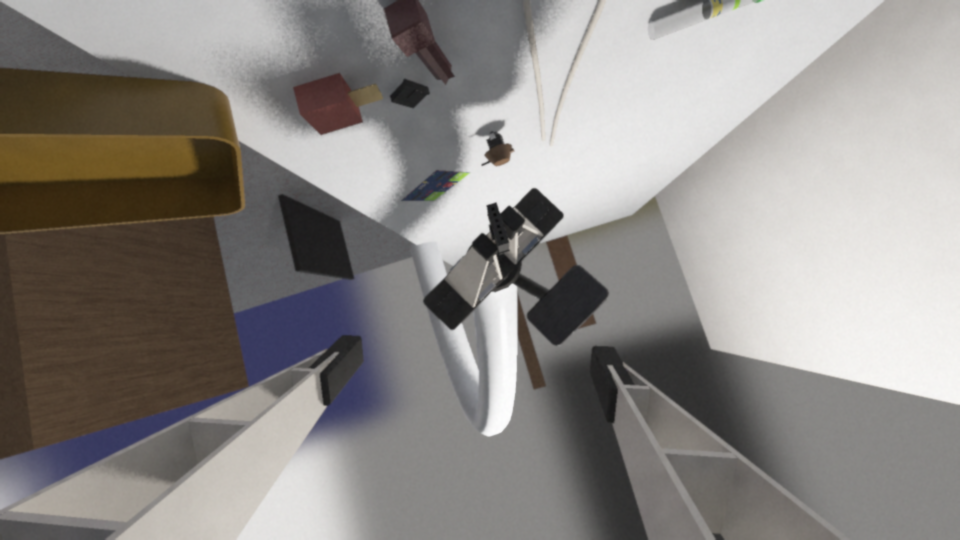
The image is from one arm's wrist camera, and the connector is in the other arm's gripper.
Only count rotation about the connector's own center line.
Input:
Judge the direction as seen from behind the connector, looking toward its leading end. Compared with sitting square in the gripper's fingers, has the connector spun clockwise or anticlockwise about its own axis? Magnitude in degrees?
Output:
29° anticlockwise
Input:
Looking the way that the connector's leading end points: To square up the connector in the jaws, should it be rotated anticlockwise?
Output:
No
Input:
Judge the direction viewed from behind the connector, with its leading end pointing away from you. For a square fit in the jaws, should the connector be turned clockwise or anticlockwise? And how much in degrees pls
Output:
29° clockwise
